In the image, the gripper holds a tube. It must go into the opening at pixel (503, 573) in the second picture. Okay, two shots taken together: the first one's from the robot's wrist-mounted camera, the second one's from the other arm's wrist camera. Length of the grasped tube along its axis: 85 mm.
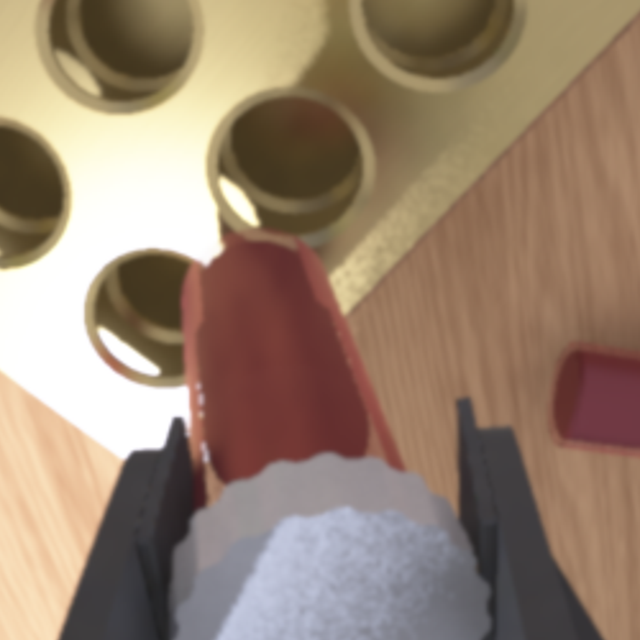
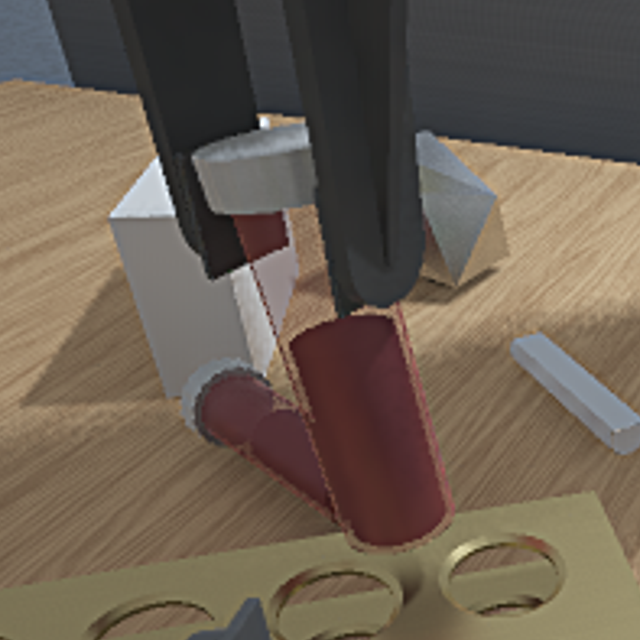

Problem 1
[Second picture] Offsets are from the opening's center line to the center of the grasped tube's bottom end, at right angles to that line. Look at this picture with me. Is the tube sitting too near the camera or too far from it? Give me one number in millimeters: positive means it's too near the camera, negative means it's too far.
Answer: -7 mm
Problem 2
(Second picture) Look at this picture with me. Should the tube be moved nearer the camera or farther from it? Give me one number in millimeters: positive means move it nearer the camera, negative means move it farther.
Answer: +7 mm
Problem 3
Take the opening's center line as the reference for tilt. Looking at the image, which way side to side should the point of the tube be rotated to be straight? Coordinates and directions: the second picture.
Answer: Left
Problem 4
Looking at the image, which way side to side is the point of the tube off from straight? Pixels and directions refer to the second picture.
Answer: Right
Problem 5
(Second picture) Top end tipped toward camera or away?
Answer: away
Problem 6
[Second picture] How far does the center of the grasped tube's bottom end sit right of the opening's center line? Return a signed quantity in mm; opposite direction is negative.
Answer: -22
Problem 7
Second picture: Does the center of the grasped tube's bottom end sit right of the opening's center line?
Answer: no
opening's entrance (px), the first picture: [158, 320]
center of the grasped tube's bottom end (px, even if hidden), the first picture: [256, 295]
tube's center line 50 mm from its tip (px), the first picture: [290, 450]
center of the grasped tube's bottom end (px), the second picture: [401, 525]
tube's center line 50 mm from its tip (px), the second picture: [338, 321]
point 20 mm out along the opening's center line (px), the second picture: [497, 507]
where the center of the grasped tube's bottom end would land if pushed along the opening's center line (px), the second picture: [408, 567]
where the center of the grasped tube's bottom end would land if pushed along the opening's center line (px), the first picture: [262, 267]
